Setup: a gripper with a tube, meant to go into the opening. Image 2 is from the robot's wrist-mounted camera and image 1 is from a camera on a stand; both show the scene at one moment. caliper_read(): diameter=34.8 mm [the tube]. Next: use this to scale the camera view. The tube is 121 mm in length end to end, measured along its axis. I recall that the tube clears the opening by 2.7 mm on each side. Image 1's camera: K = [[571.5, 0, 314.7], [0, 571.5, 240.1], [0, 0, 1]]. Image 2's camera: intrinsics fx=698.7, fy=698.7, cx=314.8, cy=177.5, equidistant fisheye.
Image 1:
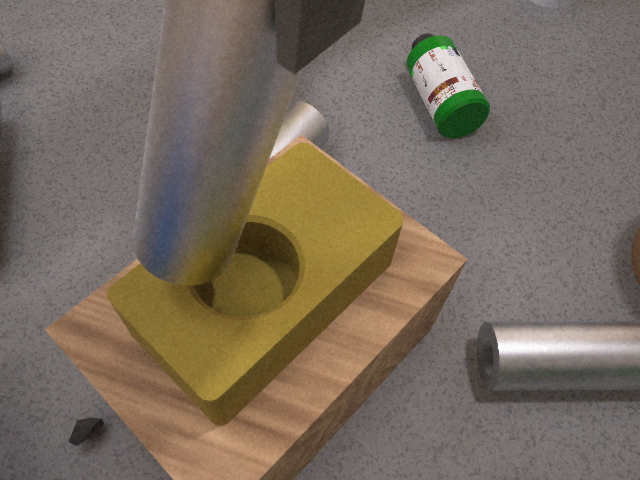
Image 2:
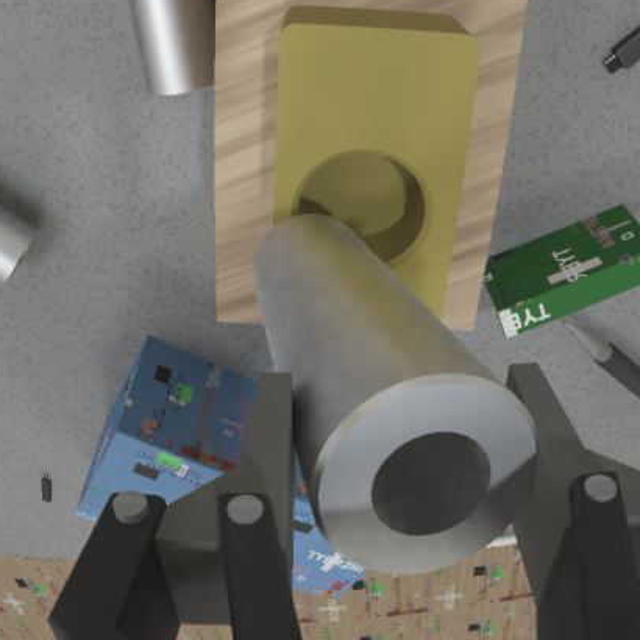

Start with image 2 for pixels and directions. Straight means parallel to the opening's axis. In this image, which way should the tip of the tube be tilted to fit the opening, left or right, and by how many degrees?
Right, 10 degrees
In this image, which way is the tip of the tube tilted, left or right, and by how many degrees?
Left, 10 degrees
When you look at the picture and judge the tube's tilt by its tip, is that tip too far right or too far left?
The tip is too far left.
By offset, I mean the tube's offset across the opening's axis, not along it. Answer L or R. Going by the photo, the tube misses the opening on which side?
L
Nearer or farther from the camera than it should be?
farther
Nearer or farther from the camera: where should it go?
nearer
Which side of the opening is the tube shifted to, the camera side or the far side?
The far side, 11.1 mm.
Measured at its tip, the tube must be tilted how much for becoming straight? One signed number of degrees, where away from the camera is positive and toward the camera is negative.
-15°
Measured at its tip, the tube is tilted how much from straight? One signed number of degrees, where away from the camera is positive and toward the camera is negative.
+15°
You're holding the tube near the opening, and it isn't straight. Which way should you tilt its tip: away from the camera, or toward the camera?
toward
